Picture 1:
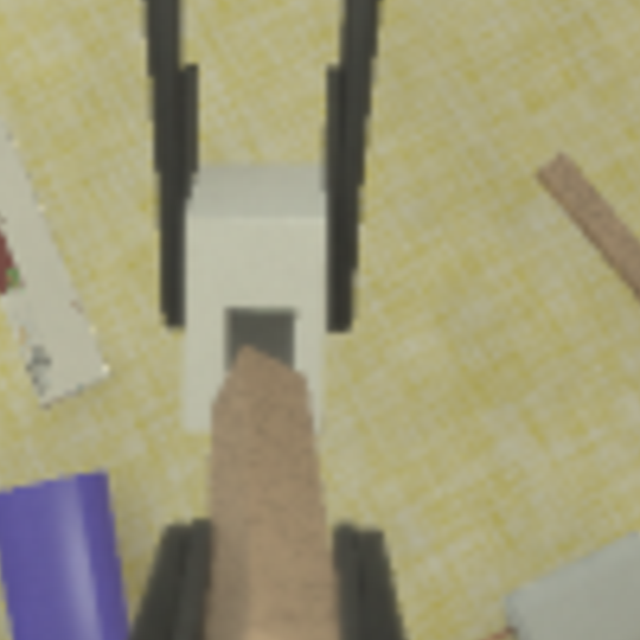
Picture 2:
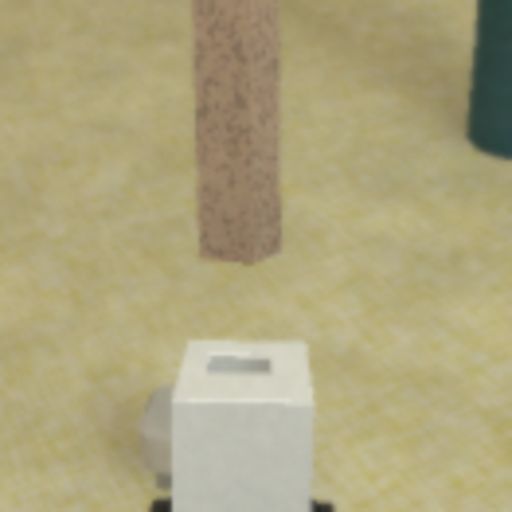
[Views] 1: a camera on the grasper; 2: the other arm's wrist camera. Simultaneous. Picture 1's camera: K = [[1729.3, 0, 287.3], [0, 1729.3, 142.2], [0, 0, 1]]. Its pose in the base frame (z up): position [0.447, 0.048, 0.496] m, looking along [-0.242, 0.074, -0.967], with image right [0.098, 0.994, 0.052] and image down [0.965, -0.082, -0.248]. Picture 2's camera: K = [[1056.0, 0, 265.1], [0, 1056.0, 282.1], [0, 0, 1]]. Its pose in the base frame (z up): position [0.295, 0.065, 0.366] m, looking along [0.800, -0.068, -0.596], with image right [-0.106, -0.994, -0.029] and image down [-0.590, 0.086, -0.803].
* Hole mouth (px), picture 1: (261, 342)
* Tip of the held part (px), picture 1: (259, 389)
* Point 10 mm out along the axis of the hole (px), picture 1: (259, 364)
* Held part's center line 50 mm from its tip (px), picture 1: (266, 548)
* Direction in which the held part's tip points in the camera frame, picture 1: [-0.03, -0.17, 0.98]
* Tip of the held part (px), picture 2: (240, 256)
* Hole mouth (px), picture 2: (239, 363)
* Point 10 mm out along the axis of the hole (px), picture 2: (240, 299)
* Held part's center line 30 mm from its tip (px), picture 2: (236, 49)
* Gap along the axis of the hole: 16.2 mm
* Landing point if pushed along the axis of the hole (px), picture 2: (238, 361)
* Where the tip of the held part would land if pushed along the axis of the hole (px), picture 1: (261, 352)
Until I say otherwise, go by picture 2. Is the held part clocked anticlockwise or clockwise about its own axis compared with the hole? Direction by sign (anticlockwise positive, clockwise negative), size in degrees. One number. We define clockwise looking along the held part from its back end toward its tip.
-26.7
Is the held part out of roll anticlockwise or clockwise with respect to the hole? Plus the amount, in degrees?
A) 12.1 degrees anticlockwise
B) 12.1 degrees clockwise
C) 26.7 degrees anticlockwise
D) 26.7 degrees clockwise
D
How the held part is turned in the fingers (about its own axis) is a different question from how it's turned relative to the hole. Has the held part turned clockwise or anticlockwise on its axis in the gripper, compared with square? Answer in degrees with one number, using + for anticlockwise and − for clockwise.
-26.7
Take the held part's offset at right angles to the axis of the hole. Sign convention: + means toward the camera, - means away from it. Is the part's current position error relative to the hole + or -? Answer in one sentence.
The error is -.
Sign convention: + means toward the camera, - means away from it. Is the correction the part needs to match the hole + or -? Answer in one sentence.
The correction is +.
